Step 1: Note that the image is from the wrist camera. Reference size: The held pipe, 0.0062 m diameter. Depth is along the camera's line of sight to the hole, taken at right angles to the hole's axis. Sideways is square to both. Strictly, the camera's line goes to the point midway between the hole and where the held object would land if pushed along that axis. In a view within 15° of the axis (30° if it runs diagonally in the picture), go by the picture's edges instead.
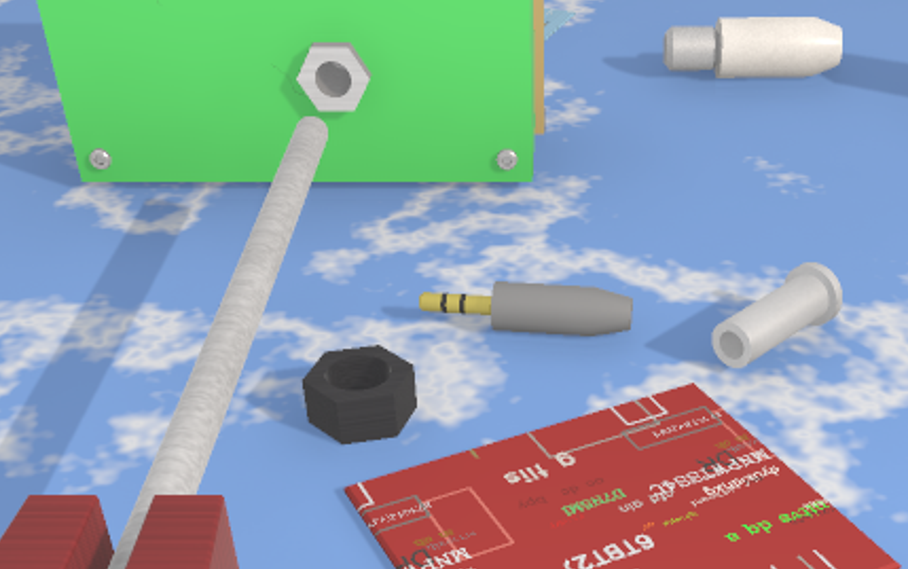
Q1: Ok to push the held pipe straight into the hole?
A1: Yes. It's lined up and straight, so slide it straight in.
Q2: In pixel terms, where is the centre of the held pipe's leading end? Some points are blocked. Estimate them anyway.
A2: (312, 131)
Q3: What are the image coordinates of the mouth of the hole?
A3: (333, 79)
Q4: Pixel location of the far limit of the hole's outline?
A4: (326, 95)
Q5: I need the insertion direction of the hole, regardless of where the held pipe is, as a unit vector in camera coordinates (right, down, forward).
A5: [0.00, -0.64, 0.77]
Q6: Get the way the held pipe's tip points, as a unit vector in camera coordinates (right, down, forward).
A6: [0.01, -0.64, 0.77]
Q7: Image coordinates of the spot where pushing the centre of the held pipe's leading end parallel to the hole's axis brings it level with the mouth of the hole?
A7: (333, 78)
